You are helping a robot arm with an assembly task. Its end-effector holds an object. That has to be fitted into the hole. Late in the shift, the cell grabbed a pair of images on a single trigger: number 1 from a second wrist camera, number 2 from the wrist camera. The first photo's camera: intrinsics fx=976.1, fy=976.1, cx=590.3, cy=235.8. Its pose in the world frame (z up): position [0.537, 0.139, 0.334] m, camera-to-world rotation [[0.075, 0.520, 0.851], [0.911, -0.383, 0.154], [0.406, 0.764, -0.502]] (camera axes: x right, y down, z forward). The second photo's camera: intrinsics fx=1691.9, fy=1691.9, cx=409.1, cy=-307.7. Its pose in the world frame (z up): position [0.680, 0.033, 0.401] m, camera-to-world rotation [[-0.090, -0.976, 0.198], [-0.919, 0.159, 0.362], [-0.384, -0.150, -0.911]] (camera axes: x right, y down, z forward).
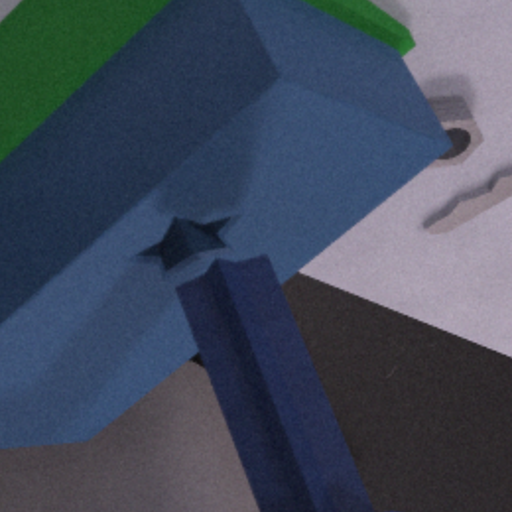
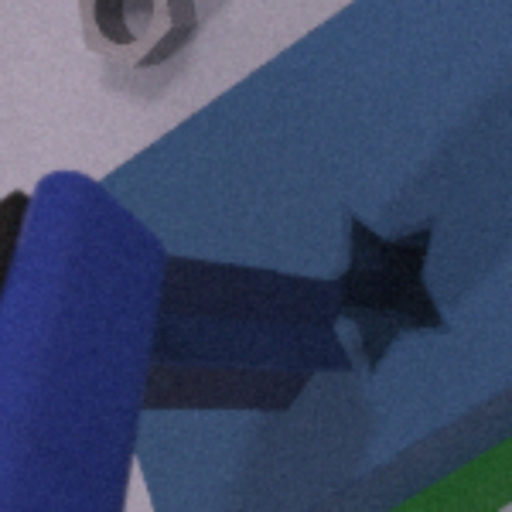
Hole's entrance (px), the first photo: [189, 245]
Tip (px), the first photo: [224, 275]
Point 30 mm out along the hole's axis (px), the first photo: [270, 421]
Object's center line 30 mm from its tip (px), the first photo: [301, 470]
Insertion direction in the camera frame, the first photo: [-0.50, -0.81, 0.31]
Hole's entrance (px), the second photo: [378, 288]
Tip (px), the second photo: [300, 335]
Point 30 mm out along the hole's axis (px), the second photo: [205, 276]
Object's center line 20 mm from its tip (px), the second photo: [187, 326]
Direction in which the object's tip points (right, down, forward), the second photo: [0.43, 0.36, 0.83]
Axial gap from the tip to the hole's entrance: 9 mm
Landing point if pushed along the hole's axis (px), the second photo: [349, 336]
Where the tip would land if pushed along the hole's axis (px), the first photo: [199, 223]
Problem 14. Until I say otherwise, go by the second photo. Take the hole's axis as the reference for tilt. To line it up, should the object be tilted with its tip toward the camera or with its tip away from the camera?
Tilt it 3.1° with its tip toward the camera.
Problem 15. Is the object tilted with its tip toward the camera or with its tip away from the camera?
It's tilted 3.1° with its tip away from the camera.
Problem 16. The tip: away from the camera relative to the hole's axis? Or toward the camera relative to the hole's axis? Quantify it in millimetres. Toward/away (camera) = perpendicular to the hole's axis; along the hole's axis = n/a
Away, 3 mm
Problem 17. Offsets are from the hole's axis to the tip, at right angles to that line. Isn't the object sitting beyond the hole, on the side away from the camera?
Yes
